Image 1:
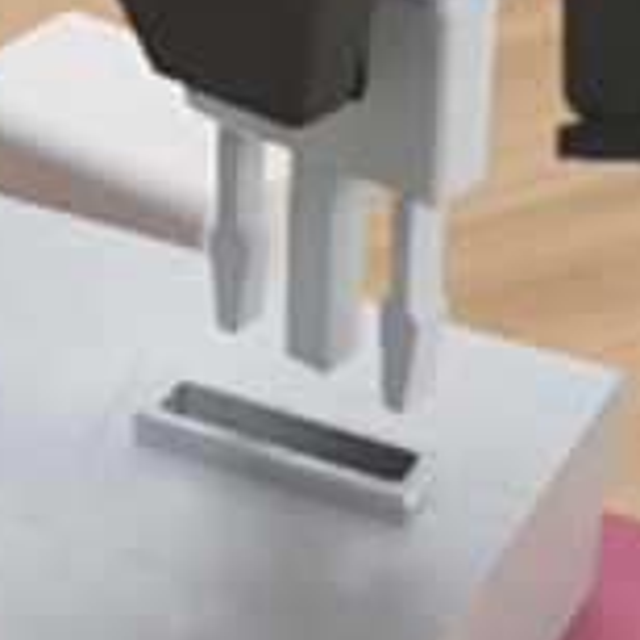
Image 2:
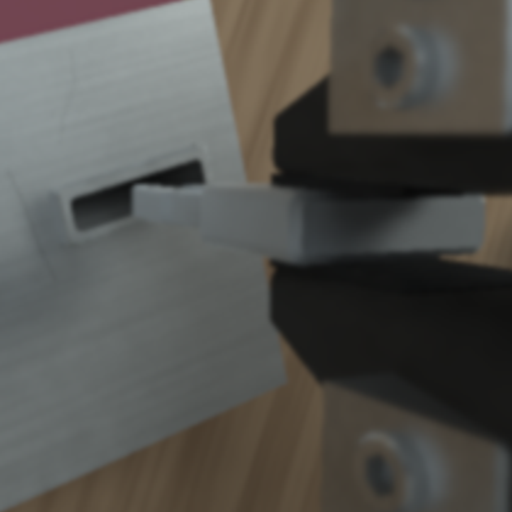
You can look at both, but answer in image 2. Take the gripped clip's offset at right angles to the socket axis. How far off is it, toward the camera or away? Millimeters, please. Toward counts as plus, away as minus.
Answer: -4 mm
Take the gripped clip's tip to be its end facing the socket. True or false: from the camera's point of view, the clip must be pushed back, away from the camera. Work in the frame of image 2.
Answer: False
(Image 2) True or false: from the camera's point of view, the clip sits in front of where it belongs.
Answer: False
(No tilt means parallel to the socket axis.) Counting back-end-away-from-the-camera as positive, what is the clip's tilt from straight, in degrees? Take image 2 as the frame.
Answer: -2 degrees
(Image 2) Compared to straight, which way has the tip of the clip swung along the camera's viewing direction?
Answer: Away from the camera
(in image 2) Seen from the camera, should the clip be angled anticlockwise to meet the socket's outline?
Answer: Yes
